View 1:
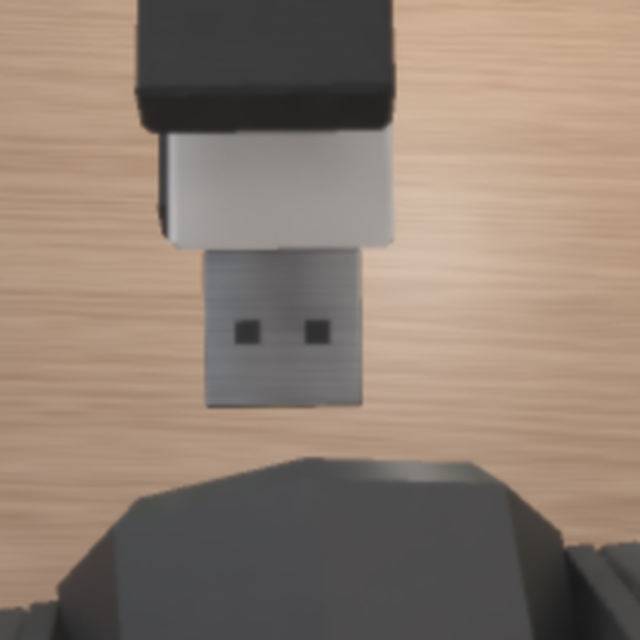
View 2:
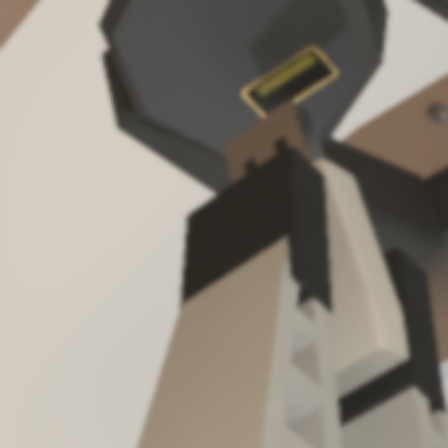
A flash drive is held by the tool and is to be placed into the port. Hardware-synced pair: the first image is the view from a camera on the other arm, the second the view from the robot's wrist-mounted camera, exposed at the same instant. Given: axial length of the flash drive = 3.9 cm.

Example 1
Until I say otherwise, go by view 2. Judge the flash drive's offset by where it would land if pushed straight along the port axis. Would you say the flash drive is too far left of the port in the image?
Yes
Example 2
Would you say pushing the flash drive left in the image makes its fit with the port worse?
Yes
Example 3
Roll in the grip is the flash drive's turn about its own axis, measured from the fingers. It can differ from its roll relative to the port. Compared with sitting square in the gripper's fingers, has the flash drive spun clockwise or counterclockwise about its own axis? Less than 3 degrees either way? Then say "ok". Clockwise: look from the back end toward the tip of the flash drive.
ok
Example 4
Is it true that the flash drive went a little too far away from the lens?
Yes
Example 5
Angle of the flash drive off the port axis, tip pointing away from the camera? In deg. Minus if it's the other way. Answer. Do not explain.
-13
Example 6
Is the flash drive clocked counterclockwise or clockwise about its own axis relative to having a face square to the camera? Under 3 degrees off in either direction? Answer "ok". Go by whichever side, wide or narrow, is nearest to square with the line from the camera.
Counterclockwise
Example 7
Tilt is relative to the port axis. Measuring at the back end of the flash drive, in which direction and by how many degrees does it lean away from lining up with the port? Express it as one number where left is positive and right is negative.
-24°
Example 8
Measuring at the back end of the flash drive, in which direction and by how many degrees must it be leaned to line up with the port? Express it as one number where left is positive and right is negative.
+24°
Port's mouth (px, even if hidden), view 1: (341, 494)
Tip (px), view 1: (284, 405)
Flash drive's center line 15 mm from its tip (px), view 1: (281, 209)
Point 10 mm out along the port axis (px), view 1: (325, 370)
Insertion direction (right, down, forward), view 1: [0.09, 0.87, -0.48]
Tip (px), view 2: (265, 128)
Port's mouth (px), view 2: (289, 83)
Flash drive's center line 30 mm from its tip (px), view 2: (324, 316)
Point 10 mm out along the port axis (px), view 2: (280, 124)
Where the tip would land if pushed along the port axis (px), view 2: (272, 97)
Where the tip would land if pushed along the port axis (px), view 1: (295, 497)
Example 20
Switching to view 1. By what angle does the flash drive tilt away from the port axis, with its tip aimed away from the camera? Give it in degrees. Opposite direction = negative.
26
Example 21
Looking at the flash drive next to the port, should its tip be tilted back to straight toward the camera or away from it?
Its tip should be tilted back toward the camera.
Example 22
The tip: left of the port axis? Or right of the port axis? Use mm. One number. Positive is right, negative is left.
-3.5
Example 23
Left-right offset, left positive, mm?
3.5 mm
